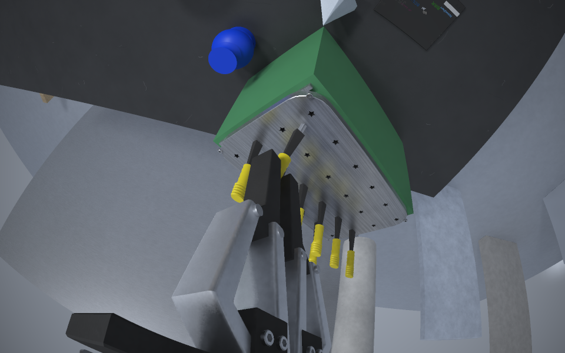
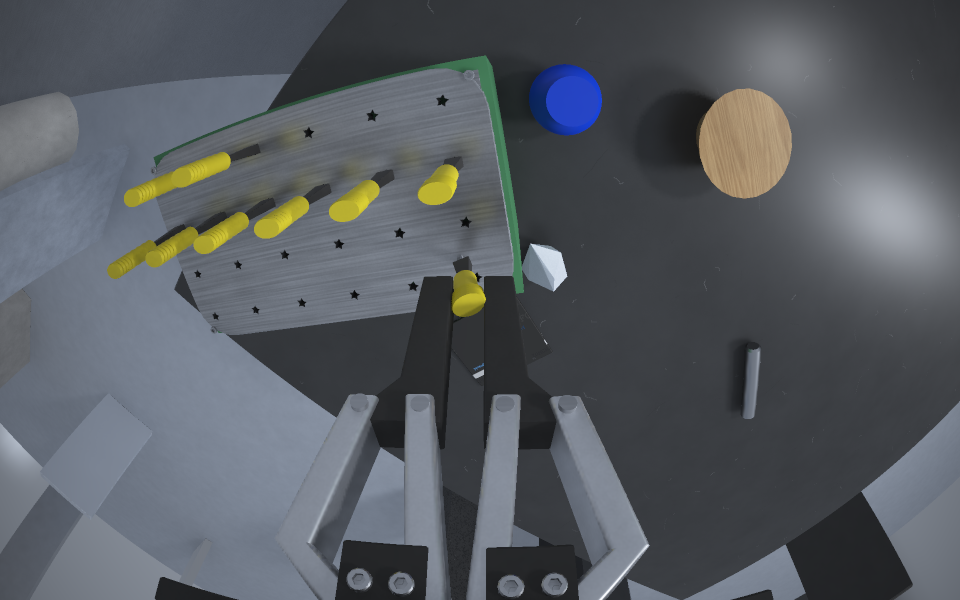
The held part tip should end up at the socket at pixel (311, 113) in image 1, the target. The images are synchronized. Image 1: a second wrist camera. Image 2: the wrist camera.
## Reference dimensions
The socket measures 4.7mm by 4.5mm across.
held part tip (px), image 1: [303, 125]
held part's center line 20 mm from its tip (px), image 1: [293, 142]
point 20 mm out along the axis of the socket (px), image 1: [307, 132]
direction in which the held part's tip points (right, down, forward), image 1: [0.38, -0.70, 0.61]
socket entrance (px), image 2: [476, 277]
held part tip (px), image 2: [461, 258]
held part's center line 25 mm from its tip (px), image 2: [463, 273]
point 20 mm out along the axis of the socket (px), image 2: [473, 298]
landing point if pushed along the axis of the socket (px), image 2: [461, 258]
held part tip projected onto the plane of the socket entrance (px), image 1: [303, 124]
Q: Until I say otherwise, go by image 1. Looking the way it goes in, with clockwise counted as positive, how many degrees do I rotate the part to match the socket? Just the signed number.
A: +12
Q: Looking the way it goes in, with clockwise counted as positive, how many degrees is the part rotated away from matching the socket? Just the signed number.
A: -12
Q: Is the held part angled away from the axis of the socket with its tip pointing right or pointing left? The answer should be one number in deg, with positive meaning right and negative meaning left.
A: 12
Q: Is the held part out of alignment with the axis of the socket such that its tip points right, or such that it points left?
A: right
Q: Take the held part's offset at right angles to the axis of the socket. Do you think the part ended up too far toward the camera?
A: No
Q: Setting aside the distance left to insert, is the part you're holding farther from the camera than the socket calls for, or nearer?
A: Farther
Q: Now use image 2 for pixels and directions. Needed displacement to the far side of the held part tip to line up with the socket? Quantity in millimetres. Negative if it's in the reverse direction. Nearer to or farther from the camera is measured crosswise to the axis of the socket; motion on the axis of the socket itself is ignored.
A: 8
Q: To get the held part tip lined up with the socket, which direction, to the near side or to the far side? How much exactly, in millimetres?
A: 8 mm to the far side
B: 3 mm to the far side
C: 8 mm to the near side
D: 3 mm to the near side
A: A
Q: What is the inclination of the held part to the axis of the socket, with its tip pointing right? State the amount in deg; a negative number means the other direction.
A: -5
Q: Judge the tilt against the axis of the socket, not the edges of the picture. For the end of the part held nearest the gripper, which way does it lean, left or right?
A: right
